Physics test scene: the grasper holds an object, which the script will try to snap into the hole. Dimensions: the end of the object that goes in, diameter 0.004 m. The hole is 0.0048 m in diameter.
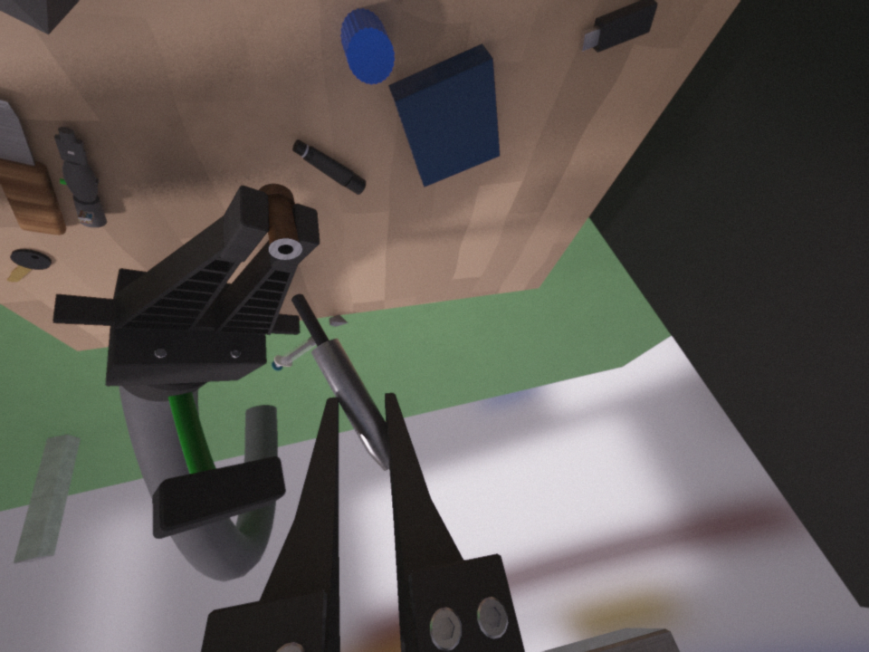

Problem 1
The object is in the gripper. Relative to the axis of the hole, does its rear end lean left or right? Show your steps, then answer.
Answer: Tip at [296, 296]
50 mm back along its center line: [377, 438]
If it were straight, that would be at [328, 460]
The difference has a component of 55.0 px right
At about 3.83 px/mm, that's 55.0 / 3.83 = 14.4 mm
Its rear end leans asin(14.4 / 50) = 17° that way, so its tip points left
So: Right
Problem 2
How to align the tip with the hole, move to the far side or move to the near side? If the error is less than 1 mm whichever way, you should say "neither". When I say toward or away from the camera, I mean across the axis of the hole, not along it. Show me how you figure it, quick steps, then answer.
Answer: Tip at [296, 296], hole at [285, 249]
Gap along the axis ≈ 17.2 mm
Pushed straight in, it lands at [288, 253]
Its miss has a component of 4.2 px to the far side
Scale that way ≈ 2.08 px/mm
Offset = 4.2 / 2.08 = 2.0 mm
So: Near side
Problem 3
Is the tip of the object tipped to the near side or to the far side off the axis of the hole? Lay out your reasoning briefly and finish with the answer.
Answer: If it were straight, the object would be seen about 56° from end-on
It's seen about 69° from end-on
Its rear end leans 69 - 56 = 13° to the far side, so its tip points to the near side
So: Near side
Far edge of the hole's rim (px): [286, 254]
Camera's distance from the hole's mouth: 12.1 cm
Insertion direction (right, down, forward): [-0.33, -0.86, 0.40]
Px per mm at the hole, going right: 3.3
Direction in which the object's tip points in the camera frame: [-0.52, -0.85, 0.09]
